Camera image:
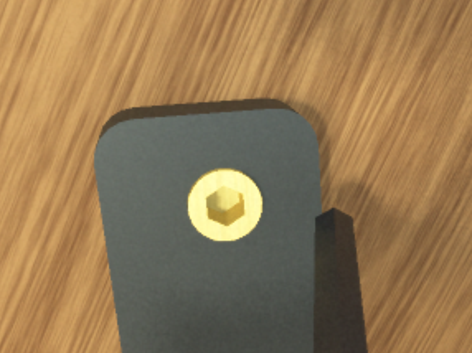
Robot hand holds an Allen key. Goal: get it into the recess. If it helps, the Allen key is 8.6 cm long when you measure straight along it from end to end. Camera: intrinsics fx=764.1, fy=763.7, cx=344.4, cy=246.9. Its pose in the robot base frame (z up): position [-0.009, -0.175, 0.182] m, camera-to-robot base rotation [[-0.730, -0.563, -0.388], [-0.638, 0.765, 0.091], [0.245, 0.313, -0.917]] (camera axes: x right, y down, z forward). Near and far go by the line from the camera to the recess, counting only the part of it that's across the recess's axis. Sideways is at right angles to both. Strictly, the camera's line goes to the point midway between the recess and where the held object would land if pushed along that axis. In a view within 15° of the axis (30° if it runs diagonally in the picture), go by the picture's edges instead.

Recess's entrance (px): (225, 206)
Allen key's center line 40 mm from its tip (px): (338, 317)
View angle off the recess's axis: 16 deg
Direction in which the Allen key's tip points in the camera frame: [-0.03, -0.40, 0.92]
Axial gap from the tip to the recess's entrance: 12.7 mm
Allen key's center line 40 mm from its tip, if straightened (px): (390, 296)
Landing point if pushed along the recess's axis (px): (320, 210)
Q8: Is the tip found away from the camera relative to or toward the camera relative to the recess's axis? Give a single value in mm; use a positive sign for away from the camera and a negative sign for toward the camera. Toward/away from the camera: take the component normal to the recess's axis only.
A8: 12.2
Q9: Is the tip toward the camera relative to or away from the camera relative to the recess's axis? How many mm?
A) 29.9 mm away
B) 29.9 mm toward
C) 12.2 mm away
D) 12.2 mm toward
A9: C
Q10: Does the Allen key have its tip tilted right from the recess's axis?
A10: Yes
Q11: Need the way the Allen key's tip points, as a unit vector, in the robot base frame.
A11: [-0.11, -0.20, -0.97]
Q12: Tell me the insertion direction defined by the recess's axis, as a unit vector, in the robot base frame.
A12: [0.00, 0.00, -1.00]
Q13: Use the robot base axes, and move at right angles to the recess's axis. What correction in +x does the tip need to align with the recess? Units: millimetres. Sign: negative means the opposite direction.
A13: 17.7
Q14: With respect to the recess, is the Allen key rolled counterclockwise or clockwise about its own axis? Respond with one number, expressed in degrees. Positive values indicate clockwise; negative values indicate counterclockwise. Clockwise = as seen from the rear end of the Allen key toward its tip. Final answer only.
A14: 1
